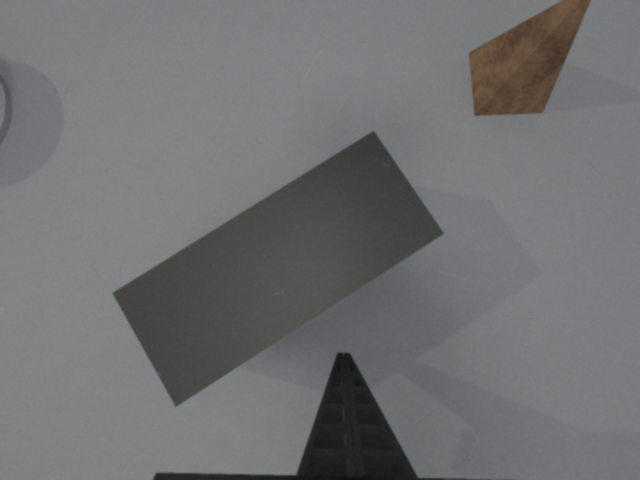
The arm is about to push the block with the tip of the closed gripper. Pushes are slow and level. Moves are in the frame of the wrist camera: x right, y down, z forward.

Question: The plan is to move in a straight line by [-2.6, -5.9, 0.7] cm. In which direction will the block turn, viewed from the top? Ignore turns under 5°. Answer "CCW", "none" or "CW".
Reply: CCW

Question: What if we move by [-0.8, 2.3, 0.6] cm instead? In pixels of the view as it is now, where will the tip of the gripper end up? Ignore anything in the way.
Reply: [328, 399]

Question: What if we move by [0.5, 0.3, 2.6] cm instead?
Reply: [348, 348]

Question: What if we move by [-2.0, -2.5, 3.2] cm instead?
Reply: [306, 299]

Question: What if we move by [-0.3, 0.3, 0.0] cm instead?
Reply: [337, 364]

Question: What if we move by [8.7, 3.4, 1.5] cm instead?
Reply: [499, 411]
